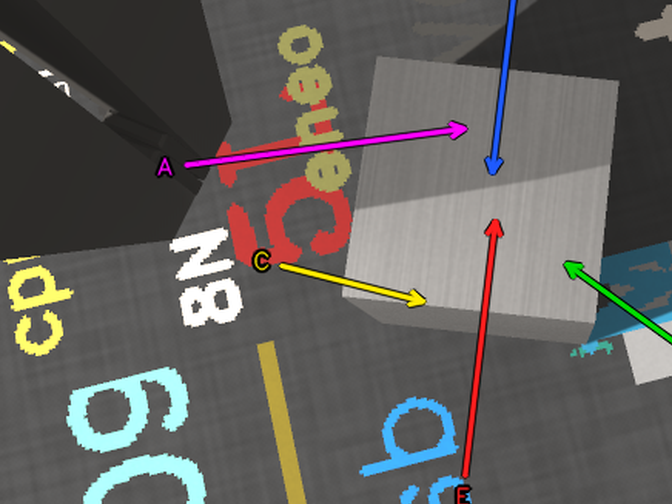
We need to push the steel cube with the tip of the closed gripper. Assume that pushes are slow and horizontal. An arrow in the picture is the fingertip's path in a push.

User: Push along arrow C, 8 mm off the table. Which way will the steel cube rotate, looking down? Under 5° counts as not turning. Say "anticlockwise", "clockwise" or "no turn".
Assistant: anticlockwise
